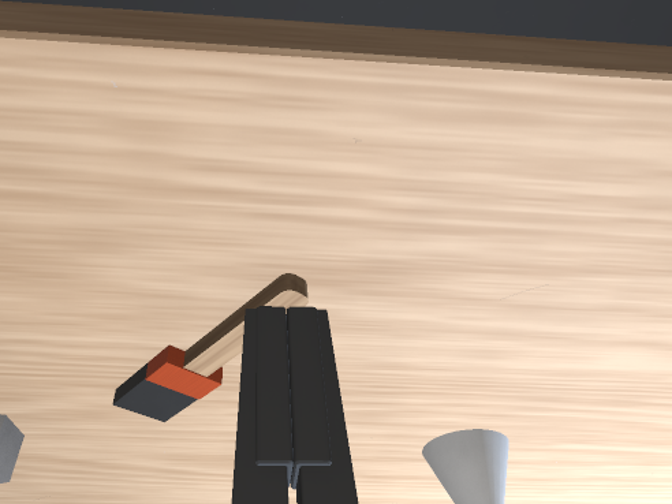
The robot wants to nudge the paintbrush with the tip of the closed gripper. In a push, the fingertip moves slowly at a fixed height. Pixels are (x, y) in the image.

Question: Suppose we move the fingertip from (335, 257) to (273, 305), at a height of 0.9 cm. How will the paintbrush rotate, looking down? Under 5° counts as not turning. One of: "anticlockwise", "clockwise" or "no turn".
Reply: no turn
